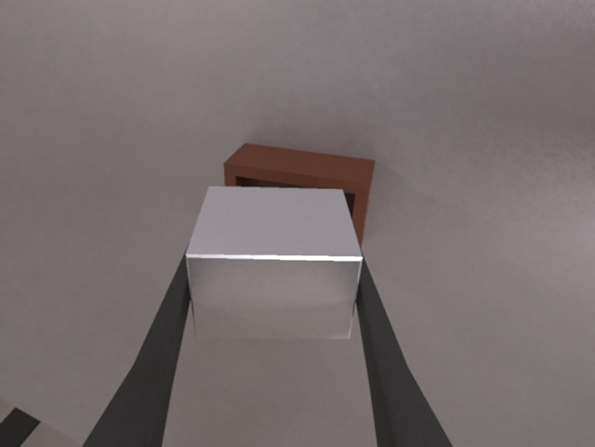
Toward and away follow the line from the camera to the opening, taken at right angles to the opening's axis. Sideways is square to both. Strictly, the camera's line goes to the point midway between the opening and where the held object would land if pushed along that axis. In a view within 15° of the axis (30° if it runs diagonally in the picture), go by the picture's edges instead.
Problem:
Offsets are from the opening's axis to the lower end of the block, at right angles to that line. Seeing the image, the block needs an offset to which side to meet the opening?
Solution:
The right
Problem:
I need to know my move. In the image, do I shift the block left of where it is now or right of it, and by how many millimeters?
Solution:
Right of it, 6 mm
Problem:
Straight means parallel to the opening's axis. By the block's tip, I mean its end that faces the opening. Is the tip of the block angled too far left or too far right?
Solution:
Too far left
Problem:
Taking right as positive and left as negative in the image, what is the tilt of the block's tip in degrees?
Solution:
-14.7°
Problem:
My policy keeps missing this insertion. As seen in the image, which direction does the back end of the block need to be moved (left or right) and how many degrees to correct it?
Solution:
Left, 14.7 degrees
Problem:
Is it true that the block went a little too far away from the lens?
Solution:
No
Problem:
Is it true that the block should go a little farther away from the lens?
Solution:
Yes
